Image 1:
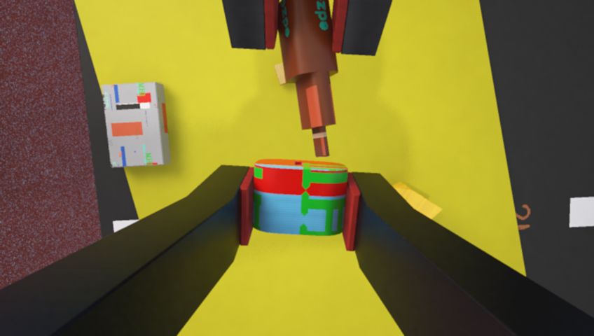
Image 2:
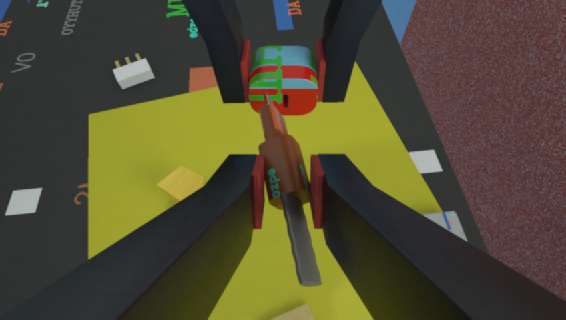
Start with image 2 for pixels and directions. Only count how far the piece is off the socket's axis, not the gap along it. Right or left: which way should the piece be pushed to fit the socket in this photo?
It should be pushed to the right.
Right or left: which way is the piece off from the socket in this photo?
It's off to the left.
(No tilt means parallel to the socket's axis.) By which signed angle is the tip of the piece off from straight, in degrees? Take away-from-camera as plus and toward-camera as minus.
-3°
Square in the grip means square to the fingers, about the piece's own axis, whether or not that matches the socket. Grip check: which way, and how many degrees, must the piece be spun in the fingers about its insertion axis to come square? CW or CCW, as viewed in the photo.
CW 23°
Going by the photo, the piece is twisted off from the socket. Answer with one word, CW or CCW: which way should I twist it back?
CW
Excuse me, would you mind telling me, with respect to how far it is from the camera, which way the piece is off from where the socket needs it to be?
Too near the camera
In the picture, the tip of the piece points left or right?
left
